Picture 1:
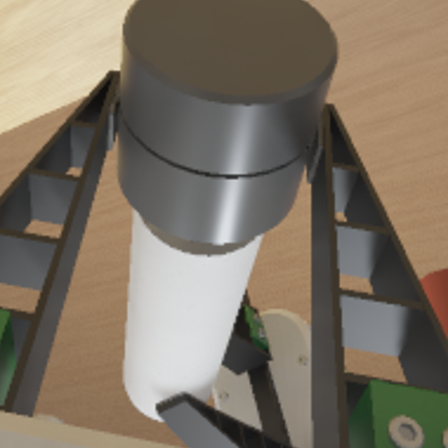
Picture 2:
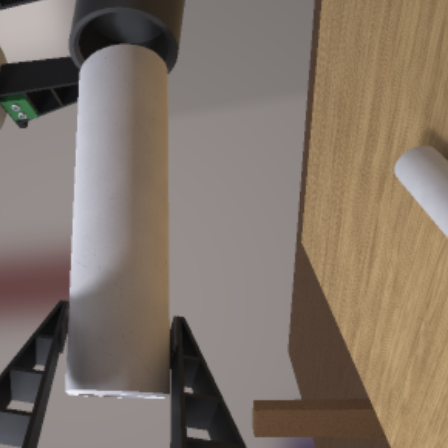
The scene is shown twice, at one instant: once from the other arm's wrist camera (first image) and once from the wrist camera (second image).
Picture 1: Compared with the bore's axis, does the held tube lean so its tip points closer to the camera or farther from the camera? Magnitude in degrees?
closer, 6.8 degrees
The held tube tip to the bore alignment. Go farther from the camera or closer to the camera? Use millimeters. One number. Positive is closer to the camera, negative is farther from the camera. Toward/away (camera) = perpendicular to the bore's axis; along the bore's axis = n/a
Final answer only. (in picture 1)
2.0
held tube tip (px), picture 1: (202, 194)
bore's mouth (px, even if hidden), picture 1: (207, 168)
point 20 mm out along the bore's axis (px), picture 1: (198, 217)
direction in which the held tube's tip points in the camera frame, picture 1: [0.05, -0.68, -0.73]
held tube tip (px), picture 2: (123, 78)
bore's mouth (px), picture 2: (122, 52)
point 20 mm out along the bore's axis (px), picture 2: (116, 93)
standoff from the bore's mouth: 12.8 mm
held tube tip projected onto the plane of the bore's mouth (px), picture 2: (127, 52)
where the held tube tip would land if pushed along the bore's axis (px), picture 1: (207, 162)
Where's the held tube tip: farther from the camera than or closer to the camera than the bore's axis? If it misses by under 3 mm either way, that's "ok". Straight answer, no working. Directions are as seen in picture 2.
ok
